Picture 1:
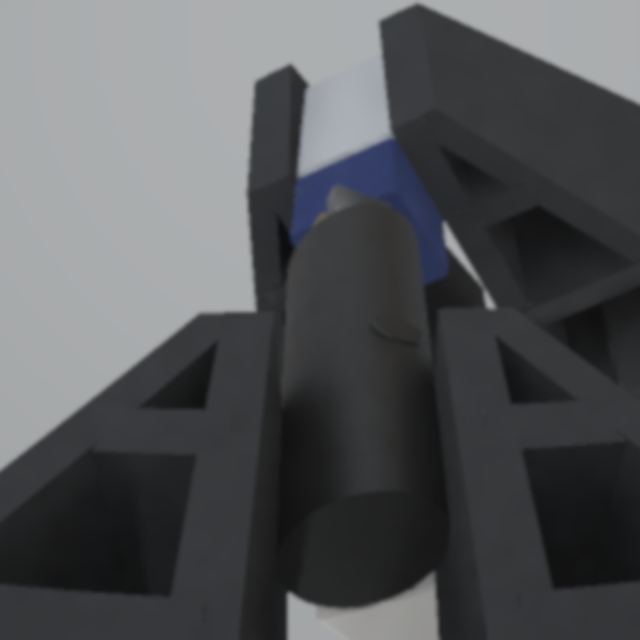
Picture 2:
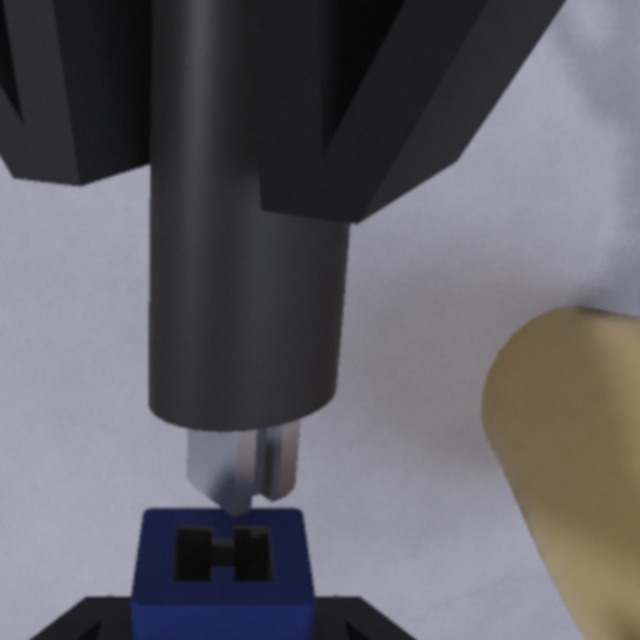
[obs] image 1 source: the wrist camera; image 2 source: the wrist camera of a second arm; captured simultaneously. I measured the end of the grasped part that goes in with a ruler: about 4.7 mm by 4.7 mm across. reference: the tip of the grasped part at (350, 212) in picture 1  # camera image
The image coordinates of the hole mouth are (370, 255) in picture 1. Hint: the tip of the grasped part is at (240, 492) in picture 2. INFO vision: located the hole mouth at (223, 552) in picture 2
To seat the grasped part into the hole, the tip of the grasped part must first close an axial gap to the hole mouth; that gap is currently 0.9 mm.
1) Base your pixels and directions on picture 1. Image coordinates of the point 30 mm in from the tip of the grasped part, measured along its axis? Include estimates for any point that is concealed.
(361, 532)
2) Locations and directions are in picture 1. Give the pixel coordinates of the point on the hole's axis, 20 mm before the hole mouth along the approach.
(371, 445)
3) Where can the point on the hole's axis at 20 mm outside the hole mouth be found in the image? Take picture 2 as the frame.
(223, 200)
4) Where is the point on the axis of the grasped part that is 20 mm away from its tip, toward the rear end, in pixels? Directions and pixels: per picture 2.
(255, 164)
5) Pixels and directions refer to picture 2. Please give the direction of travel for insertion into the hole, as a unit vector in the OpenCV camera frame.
[0.00, 0.93, 0.36]
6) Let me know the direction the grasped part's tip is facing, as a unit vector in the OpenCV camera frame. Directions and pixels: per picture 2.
[-0.03, 0.93, 0.37]
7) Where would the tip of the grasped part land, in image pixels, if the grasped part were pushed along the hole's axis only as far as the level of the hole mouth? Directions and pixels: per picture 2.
(240, 504)
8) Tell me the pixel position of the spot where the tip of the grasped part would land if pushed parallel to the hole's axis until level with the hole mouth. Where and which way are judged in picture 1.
(350, 205)
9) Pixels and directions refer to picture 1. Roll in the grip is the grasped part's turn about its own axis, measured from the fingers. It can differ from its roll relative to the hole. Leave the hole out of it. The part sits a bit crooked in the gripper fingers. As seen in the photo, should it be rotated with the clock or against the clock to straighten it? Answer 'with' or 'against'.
against
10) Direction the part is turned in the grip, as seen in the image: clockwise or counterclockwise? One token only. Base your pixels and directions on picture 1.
clockwise
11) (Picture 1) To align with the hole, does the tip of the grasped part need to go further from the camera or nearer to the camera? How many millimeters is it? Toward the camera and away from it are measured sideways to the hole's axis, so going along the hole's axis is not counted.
Further, 5.1 mm
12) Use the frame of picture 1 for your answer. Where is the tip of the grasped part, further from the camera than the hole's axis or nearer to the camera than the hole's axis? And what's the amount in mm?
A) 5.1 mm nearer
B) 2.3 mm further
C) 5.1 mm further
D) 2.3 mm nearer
A
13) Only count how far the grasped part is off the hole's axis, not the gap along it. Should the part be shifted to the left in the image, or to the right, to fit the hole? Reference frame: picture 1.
It should be shifted to the right.
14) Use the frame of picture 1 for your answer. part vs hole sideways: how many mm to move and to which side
1.6 mm, right
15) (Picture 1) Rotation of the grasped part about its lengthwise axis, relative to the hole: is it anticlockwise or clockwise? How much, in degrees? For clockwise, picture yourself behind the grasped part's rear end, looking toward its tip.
Anticlockwise, 37.2°
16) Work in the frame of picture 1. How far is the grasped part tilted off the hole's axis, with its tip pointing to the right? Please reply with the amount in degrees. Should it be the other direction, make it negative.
-1.9
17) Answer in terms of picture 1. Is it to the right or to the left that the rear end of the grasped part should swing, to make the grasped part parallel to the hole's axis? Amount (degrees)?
Left, 1.9°
